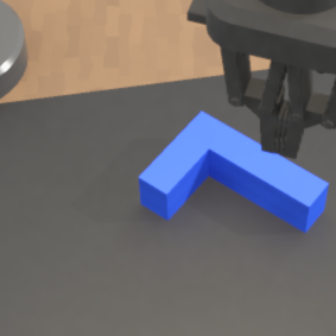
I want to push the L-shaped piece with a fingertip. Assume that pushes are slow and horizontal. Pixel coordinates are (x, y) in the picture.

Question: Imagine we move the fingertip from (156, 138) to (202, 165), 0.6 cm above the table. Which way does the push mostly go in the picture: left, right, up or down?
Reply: right

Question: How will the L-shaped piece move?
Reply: It slides along with almost no turn.
